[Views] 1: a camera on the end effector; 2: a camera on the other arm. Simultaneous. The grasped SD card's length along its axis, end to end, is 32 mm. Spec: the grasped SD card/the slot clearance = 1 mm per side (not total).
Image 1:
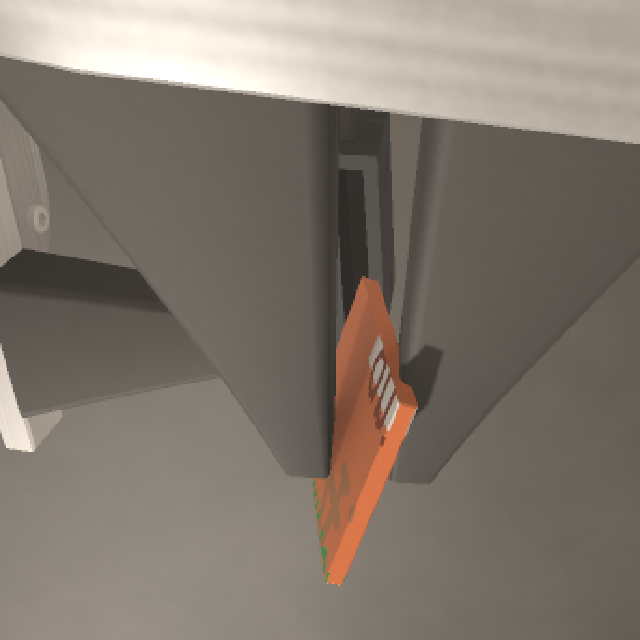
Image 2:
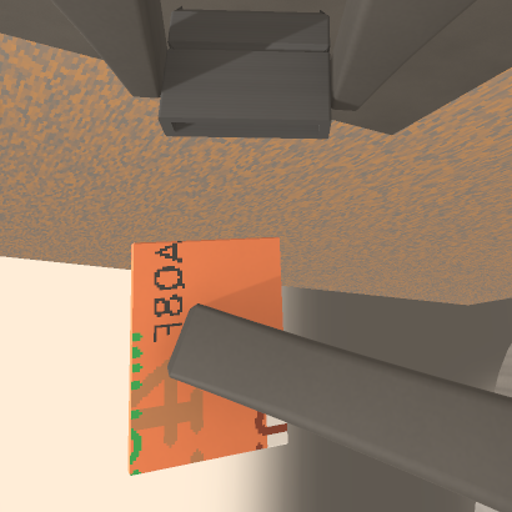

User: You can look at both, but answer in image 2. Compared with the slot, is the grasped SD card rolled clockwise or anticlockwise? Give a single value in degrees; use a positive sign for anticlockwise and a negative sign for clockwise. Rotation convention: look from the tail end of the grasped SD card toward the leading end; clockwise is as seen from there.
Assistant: -22

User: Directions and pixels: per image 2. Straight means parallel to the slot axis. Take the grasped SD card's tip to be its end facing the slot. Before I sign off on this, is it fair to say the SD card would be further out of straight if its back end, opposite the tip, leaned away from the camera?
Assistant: Yes

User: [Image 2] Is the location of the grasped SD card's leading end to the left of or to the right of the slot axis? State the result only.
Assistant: Left

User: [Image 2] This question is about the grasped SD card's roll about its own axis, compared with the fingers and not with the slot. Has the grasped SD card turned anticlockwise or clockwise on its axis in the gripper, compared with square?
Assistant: Clockwise

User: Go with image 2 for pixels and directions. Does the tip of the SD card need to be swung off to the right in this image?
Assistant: Yes.

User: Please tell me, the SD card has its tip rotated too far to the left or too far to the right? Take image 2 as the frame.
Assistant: Too far to the left.
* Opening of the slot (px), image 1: (353, 258)
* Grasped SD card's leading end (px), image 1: (340, 359)
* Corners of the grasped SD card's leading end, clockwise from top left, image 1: (362, 275), (377, 280), (320, 435), (306, 431)
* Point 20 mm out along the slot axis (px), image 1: (337, 325)
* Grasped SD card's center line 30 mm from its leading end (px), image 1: (366, 489)
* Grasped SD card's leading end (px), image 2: (208, 239)
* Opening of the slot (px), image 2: (246, 128)
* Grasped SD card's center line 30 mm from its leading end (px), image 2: (211, 442)
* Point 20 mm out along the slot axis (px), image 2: (240, 239)
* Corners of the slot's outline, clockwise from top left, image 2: (170, 122), (319, 125), (318, 134), (174, 132)
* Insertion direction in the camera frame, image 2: [0.00, -0.90, 0.44]
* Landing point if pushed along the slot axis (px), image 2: (217, 128)
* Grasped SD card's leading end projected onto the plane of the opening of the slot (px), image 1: (356, 290)
